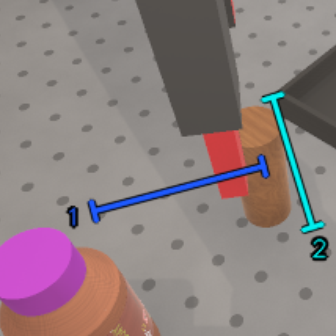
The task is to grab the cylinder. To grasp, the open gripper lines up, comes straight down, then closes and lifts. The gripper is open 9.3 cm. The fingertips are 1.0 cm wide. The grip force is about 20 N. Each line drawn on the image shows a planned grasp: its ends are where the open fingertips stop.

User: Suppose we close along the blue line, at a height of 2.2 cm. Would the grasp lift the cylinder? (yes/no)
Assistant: no
